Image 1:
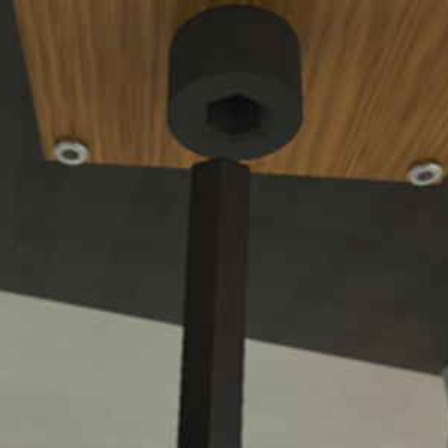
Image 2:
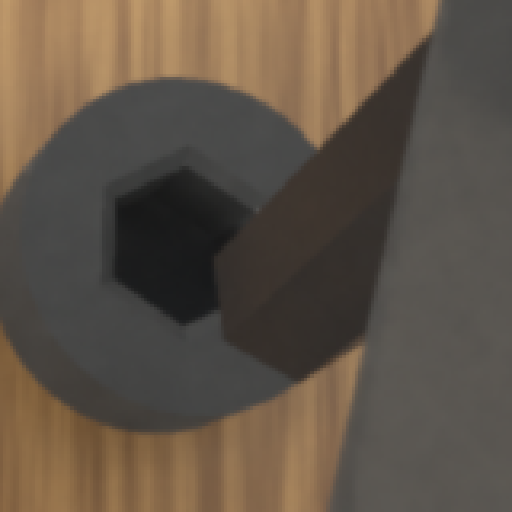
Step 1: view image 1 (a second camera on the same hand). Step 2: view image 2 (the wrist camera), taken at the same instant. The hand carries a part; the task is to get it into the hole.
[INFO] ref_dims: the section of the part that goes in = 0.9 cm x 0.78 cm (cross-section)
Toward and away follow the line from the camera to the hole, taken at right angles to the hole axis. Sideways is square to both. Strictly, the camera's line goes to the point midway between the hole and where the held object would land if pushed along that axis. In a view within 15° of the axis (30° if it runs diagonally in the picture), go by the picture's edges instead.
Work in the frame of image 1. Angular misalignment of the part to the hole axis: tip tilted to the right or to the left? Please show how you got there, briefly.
Tip at (220, 170)
30 mm back along its center line: (211, 388)
If it were straight, that would be at (220, 381)
The difference has a component of 9.0 px to the left
At about 8.14 px/mm, that's 9.0 / 8.14 = 1.1 mm
Its back end leans asin(1.1 / 30) = 2° that way, so its tip points to the right
Answer: right

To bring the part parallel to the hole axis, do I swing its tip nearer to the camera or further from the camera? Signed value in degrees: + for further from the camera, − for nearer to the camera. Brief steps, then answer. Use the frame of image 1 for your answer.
If it were straight, the part would be seen about 55° from end-on
It's seen about 62° from end-on
Its back end leans 62 - 55 = 7° further from the camera, so its tip points nearer to the camera
Answer: 7

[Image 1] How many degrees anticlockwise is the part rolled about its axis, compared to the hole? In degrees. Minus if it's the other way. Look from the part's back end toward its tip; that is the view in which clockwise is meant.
5

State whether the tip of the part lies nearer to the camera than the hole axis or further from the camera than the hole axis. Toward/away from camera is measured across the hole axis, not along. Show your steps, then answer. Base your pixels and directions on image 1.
Image 1: tip at (220, 170), hole at (234, 120)
Image 2: tip at (286, 302), hole at (188, 242)
Let g be the gap along the axis, d the offset away from image 1's camera, and s the offset to the right in image 1
s ≈ -2.0 mm
In image 1 it looks 6.4 mm out along the axis: 0.78 g + 0.62 d + 0.01 s = 6.4
In image 2 it looks 5.5 mm across the axis (down is positive): -0.85 d - 0.52 s = 5.5
Solving: g = 12.4 mm, d = -5.2 mm
Answer: nearer

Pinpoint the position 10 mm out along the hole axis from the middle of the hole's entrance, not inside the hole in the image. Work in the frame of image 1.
(234, 178)

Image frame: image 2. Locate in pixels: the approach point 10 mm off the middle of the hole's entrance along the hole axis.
(229, 213)

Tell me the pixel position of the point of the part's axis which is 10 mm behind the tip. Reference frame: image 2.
(343, 251)

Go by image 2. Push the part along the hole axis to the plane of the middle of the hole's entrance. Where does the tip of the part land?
(230, 331)

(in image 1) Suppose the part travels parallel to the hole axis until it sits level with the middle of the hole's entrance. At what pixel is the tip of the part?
(221, 96)
